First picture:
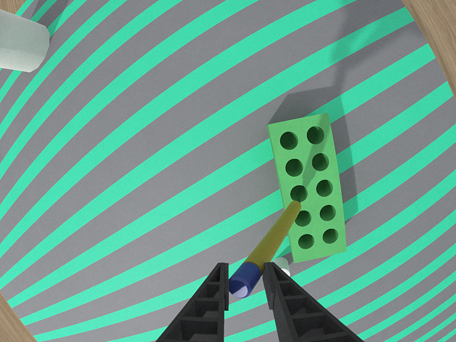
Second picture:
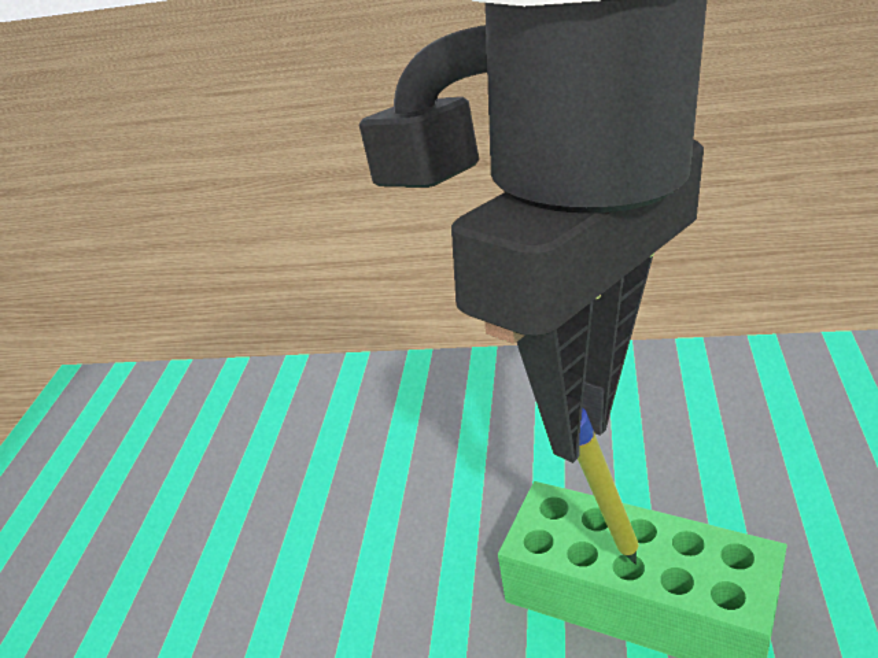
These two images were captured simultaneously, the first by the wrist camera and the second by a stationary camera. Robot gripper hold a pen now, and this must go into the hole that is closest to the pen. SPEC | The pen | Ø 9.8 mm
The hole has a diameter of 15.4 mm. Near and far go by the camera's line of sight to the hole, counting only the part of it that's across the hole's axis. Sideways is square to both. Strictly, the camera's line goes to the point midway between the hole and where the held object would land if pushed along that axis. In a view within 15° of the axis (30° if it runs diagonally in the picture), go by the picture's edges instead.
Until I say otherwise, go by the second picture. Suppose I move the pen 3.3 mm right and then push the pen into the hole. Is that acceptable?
Not yet. That move goes the wrong way. Tilt the pen's back end 9° right and 15° away from the camera, pivoting on its leading end. Move the pen 3.3 mm left. Then guide it straight in.
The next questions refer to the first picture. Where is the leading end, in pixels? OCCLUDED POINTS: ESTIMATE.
(299, 199)
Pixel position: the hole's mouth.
(299, 193)
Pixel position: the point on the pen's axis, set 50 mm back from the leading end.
(287, 218)
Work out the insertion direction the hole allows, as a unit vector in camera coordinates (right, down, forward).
[0.12, -0.16, 0.98]
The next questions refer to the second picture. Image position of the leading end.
(635, 563)
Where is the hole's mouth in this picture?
(628, 567)
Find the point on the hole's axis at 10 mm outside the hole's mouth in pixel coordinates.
(628, 554)
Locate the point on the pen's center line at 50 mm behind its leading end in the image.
(616, 518)
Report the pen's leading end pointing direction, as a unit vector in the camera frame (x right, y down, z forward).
[0.34, 0.60, 0.73]
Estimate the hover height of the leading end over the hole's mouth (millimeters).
5.5 mm
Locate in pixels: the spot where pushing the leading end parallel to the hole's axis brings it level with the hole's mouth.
(635, 570)
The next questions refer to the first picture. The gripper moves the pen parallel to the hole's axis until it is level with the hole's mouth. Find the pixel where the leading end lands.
(298, 198)
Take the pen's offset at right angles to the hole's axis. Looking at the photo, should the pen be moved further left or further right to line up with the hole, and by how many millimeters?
Further right, 2.0 mm
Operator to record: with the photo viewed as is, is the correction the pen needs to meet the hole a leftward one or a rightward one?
Rightward
